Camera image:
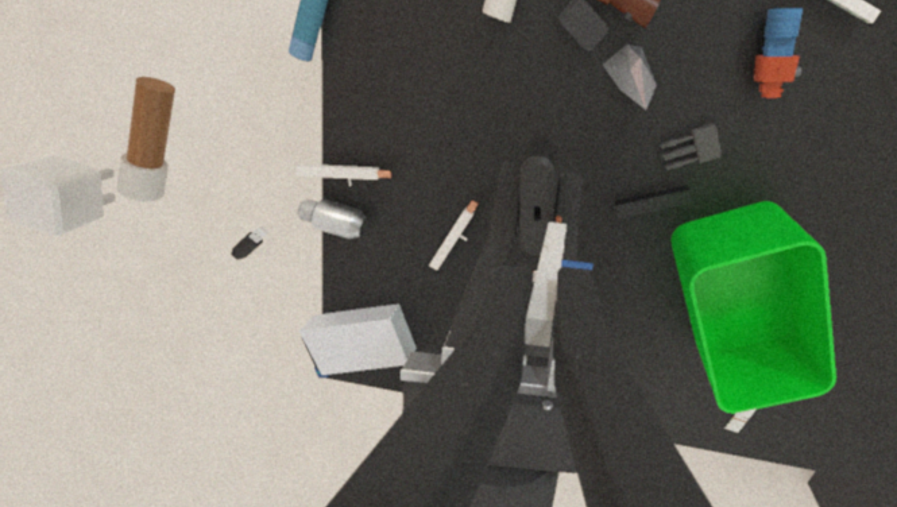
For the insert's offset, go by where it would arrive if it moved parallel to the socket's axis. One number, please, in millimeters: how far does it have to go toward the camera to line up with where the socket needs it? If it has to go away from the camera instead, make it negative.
+2.7 mm
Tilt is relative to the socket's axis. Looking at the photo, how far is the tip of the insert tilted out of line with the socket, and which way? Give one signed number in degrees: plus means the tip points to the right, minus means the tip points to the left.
4°
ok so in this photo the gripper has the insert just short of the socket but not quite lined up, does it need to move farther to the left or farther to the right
farther to the left
